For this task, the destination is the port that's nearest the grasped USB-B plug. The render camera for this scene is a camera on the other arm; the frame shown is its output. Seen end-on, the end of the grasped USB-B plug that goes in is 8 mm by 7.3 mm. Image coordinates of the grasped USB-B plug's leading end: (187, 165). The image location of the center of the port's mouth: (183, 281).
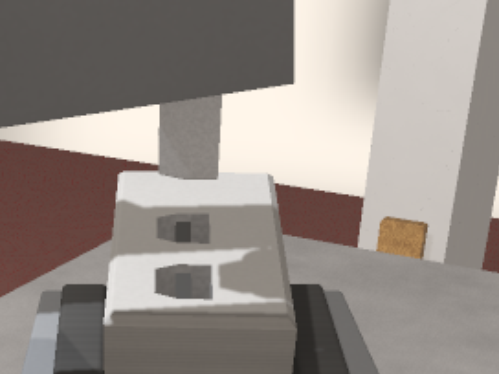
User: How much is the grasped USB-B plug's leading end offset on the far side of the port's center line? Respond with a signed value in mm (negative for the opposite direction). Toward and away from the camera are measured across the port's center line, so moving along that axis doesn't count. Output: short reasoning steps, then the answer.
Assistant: Tip at (187, 165), port at (183, 281)
Gap along the axis ≈ 17.5 mm
Pushed straight in, it lands at (183, 280)
Its miss has a component of 0.7 px away from the camera
Scale that way ≈ 4.06 px/mm
Offset = 0.7 / 4.06 = 0.2 mm
Final answer: 0.2

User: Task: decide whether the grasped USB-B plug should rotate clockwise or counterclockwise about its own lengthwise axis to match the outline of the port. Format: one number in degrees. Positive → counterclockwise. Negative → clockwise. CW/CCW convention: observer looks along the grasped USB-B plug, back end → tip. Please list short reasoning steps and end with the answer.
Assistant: Across its tip, its midline runs from (158, 164) to (216, 165)
Matched to the port, that would run from (158, 164) to (216, 165)
So it's rolled about 0°
Final answer: 0

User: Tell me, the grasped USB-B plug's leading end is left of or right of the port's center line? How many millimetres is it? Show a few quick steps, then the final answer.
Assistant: Tip at (187, 165), port at (183, 281)
Gap along the axis ≈ 17.5 mm
Pushed straight in, it lands at (183, 280)
Its miss has a component of 0.3 px right
Scale that way ≈ 7.35 px/mm
Offset = 0.3 / 7.35 = 0.0 mm
Final answer: 0.0 mm
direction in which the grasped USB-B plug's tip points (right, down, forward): [0.00, 0.81, 0.58]
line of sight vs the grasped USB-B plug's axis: 63°
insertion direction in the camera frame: [0.00, 0.81, 0.59]
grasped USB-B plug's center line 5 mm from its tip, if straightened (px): (189, 129)
